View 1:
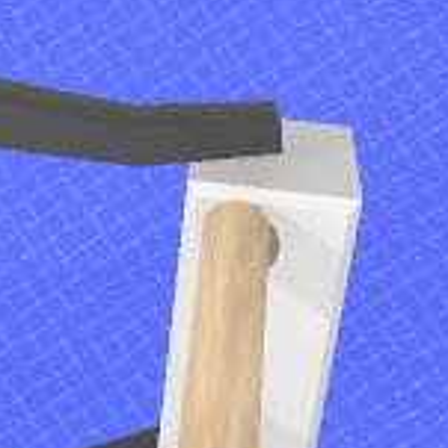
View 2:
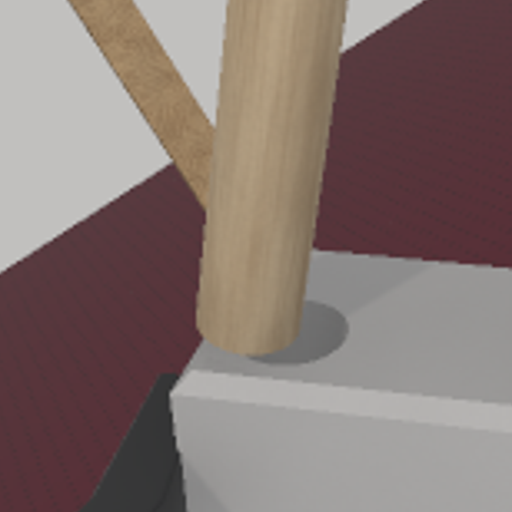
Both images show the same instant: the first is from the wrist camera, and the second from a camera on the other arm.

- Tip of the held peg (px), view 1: (236, 227)
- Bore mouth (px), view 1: (243, 245)
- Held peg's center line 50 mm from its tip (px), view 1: (220, 423)
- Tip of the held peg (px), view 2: (248, 322)
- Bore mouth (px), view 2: (291, 331)
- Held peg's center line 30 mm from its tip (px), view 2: (275, 105)
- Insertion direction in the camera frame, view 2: [0.01, 0.88, 0.48]
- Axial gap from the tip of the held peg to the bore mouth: 2.0 mm
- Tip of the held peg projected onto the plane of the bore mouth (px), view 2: (249, 335)
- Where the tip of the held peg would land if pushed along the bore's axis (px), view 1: (236, 222)
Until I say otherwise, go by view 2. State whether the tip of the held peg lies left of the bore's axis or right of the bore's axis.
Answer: Left
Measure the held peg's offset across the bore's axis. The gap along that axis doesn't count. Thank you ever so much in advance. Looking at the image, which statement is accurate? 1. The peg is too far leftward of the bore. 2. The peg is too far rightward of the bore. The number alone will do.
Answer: 1
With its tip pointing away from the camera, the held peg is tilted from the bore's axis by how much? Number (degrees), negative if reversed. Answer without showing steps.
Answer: 5
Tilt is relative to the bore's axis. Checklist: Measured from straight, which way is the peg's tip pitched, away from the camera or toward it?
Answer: The tip is pitched 5° away from the camera.
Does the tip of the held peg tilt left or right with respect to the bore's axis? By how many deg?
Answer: Left, 10 degrees
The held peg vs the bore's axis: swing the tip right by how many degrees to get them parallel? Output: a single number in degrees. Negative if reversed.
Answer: 10
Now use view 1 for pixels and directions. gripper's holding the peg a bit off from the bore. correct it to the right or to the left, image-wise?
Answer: to the right
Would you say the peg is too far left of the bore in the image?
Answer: Yes
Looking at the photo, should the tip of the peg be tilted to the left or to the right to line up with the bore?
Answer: To the left.
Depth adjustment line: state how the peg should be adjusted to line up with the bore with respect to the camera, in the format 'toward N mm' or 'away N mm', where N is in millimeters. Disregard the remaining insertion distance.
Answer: away 4.7 mm
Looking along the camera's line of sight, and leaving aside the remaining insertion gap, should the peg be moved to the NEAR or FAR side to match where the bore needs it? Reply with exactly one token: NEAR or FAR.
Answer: FAR
